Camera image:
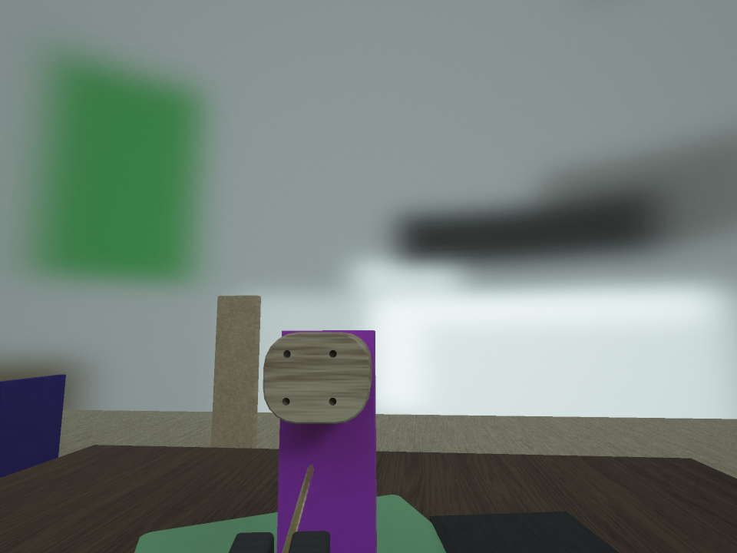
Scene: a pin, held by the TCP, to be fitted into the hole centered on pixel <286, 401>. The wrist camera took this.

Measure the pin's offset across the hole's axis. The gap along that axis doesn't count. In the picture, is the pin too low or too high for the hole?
It's too low in the picture.
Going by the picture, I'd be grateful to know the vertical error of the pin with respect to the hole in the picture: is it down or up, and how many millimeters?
Down, 19 mm
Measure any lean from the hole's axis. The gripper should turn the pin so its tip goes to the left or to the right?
So the tip goes to the right.
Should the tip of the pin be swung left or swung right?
It should be swung right.
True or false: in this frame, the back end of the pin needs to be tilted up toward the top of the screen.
True
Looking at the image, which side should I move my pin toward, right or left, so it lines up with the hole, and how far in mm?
Left, 11 mm
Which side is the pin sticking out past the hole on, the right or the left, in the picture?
right
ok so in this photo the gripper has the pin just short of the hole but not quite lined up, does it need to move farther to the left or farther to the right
farther to the left
